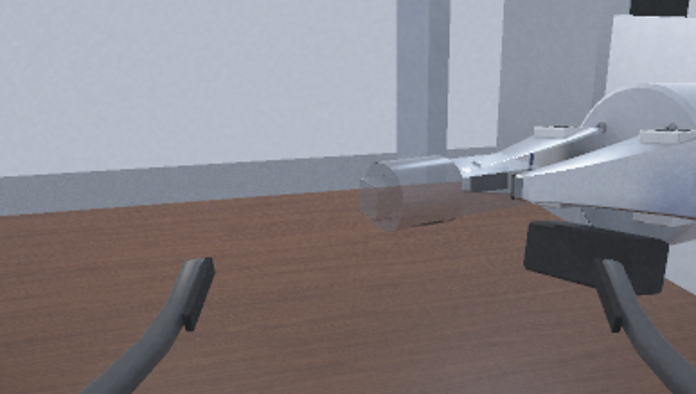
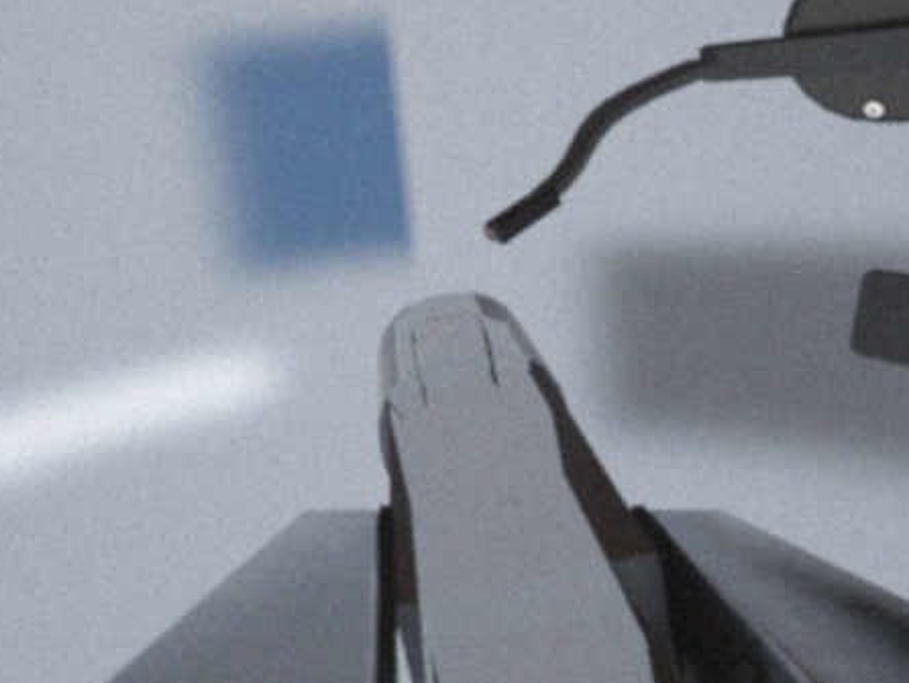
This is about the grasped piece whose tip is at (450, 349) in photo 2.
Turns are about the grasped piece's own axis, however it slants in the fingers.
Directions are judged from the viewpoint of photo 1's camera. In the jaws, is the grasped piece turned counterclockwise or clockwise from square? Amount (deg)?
13 degrees clockwise
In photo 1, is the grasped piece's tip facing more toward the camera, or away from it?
Toward
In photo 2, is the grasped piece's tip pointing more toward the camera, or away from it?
Away
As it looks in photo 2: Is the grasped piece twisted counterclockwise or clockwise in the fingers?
Counterclockwise
